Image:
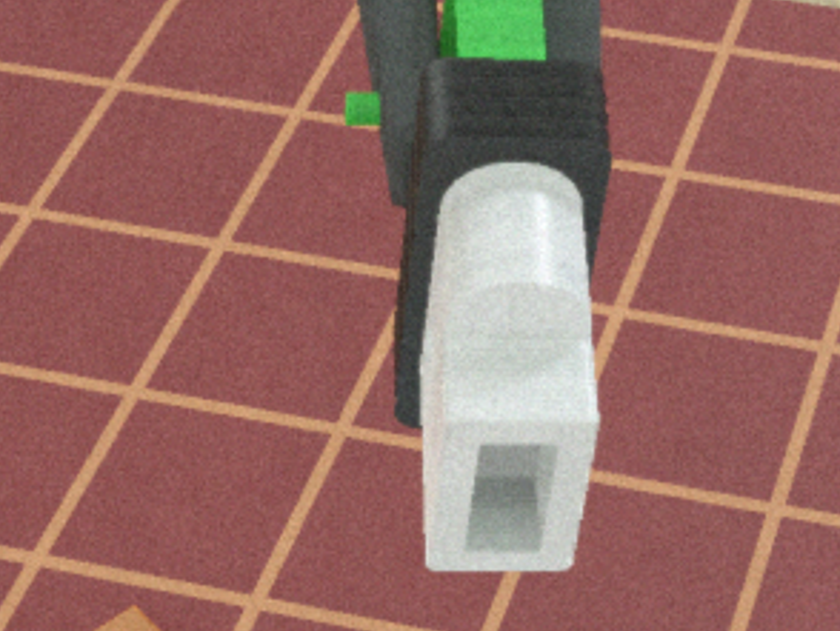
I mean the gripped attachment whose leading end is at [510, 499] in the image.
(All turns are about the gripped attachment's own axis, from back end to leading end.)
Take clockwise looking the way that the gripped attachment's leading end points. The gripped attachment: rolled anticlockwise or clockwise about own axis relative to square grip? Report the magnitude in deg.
4.8 deg anticlockwise

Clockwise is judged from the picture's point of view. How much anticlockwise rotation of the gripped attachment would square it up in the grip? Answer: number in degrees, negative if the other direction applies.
4.8
